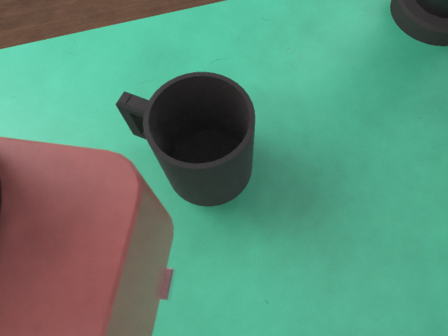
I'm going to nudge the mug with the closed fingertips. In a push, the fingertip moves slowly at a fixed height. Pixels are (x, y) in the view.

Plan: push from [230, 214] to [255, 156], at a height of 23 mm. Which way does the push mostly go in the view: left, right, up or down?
up

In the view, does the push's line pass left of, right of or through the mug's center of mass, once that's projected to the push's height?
Right of it

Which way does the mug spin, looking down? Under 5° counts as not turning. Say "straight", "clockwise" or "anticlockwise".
anticlockwise
